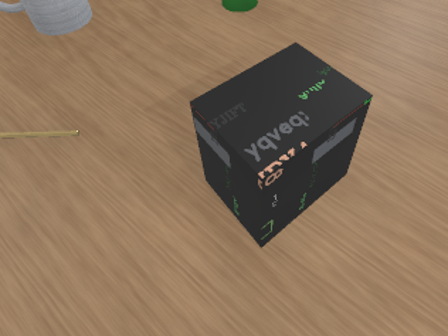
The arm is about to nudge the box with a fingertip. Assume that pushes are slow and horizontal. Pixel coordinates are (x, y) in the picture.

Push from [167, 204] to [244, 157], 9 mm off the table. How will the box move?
It slides, and turns clockwise by about 25° (seen from above).
